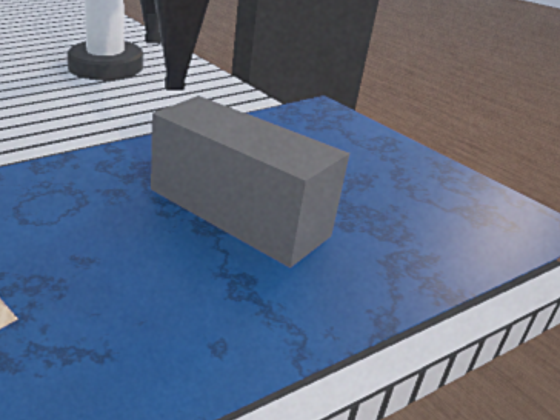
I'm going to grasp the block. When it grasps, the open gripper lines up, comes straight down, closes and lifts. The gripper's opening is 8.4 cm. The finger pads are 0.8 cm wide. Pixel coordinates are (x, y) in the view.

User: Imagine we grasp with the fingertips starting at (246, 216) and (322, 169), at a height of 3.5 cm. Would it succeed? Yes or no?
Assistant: Yes
